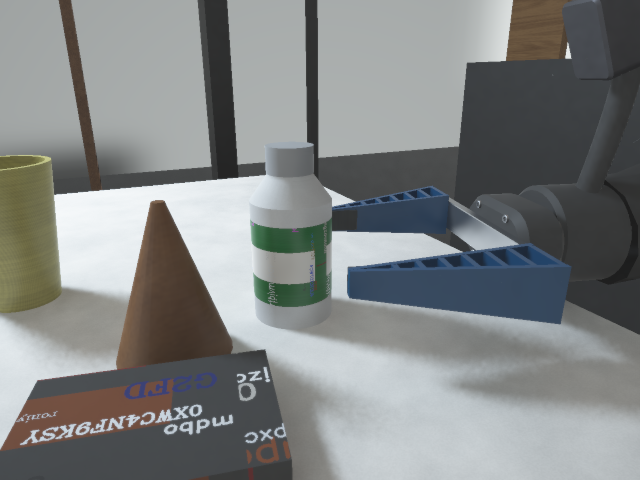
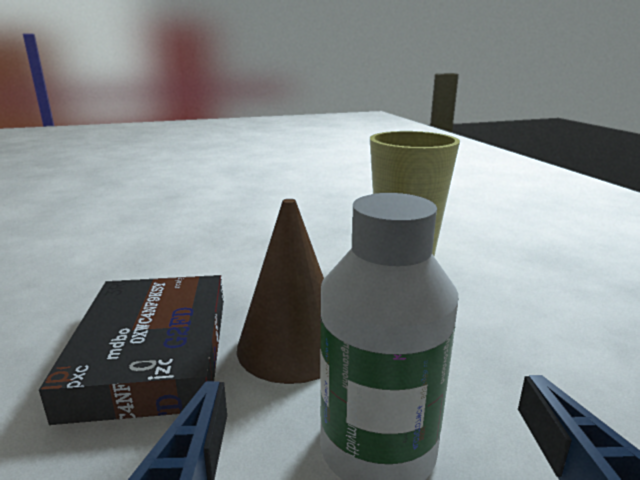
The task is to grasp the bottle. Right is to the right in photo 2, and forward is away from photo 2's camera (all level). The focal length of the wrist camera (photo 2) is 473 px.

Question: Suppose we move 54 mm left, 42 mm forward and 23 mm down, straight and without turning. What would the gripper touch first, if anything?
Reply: The bottle

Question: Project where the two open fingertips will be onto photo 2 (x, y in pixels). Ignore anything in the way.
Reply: [123, 373] and [352, 369]

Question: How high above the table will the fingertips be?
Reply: 22 mm

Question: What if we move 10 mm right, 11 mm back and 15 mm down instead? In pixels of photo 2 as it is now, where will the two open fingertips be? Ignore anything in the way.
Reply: [255, 457] and [556, 450]

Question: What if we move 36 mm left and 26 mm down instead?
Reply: [132, 455] and [411, 448]
